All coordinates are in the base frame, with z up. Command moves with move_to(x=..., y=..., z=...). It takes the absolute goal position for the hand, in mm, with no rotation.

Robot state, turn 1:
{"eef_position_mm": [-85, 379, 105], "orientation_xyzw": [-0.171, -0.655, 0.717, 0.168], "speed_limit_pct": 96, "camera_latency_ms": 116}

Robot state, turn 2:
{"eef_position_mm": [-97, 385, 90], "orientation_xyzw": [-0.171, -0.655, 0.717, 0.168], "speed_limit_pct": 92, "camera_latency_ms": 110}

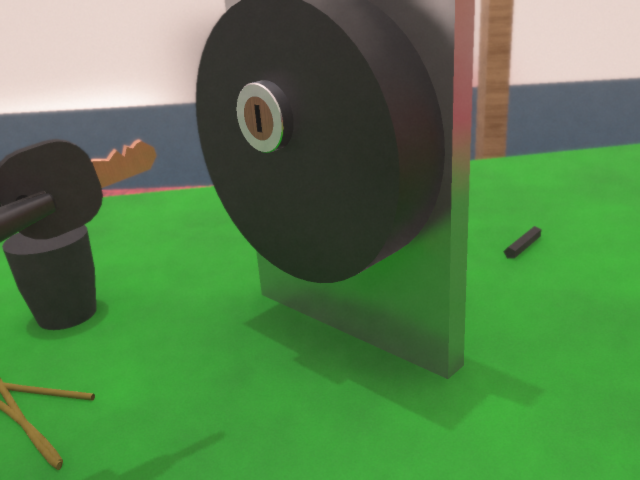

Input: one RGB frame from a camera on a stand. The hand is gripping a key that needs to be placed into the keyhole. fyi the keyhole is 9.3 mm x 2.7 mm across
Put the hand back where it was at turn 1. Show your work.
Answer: Now at [-97, 385, 90]
Move by [12, -6, 15]
x: -97 + 12 = -85
y: 385 - 6 = 379
z: 90 + 15 = 105
Final answer: move_to(x=-85, y=379, z=105)
